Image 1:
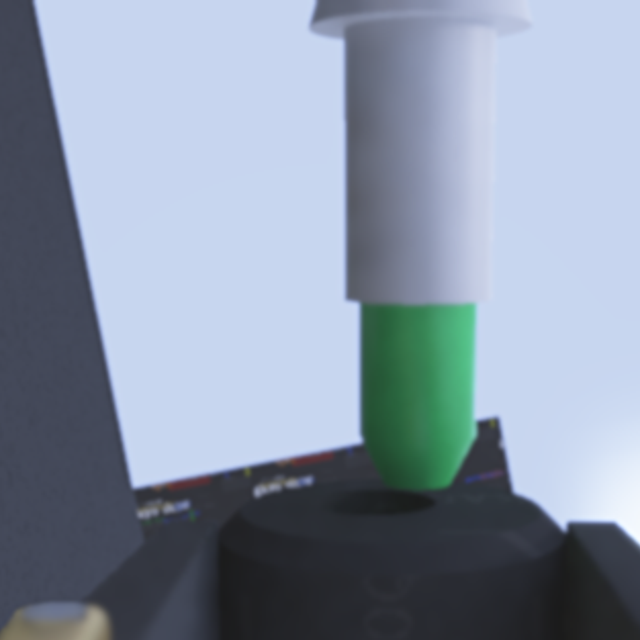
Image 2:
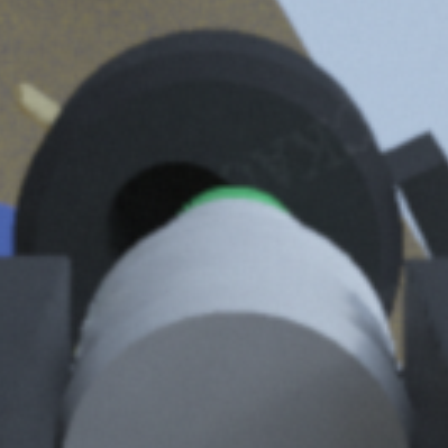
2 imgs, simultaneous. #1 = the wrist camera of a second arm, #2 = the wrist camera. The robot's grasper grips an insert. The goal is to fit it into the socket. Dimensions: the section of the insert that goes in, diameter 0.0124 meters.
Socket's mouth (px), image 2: (176, 233)
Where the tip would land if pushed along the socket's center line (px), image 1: (416, 507)
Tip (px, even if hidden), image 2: (234, 244)
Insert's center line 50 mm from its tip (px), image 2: (235, 379)
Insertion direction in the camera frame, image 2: [0.03, -0.18, 0.98]
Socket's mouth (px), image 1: (373, 501)
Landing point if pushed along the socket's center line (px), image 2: (234, 239)
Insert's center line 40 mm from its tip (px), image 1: (419, 94)
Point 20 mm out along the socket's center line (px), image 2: (170, 277)
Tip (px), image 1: (416, 482)
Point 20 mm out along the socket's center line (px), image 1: (373, 318)
